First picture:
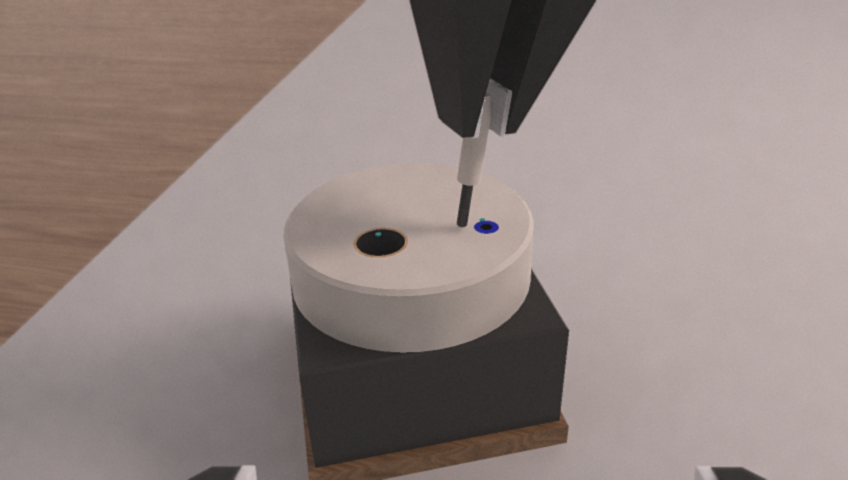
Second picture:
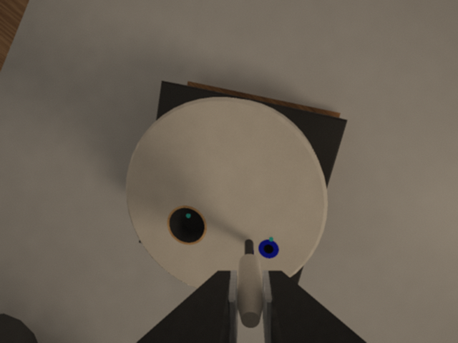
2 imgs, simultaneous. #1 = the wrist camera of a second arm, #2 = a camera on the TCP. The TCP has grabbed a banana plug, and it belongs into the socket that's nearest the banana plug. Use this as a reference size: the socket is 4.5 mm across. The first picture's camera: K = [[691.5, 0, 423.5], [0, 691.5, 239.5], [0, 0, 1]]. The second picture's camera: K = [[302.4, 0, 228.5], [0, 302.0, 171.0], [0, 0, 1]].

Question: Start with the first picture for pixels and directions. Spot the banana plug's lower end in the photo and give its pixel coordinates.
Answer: (461, 225)
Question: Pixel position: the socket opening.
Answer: (486, 227)
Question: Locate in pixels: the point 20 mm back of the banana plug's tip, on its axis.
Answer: (469, 175)
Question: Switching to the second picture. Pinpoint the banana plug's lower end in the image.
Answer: (248, 242)
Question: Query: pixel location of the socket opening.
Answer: (268, 249)
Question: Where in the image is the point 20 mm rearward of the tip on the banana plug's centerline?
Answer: (249, 266)
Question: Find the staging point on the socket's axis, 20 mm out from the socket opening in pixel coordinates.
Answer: (264, 272)
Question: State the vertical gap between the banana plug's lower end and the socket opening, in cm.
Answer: 0.15
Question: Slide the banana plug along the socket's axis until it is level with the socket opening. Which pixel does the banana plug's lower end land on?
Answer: (249, 241)
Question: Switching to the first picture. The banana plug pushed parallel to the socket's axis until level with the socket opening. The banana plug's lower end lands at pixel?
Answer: (461, 229)
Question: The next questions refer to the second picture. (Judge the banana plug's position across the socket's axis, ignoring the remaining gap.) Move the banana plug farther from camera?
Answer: Yes
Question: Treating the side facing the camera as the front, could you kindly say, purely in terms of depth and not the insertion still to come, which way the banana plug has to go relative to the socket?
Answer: Toward the back
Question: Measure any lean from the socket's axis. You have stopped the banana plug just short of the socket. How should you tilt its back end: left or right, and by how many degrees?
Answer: Left, 9°
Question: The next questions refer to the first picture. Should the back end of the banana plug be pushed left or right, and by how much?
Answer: Left, 8°
